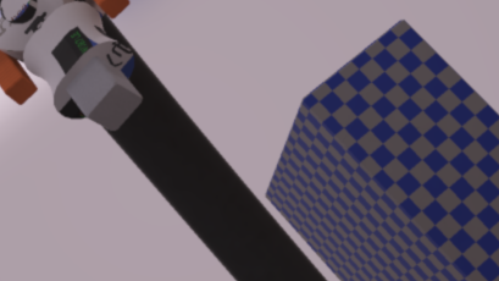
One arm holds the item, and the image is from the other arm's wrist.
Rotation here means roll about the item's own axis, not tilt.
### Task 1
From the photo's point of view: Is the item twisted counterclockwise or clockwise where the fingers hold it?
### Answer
Counterclockwise
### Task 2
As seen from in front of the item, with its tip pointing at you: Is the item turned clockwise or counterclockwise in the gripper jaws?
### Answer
Counterclockwise
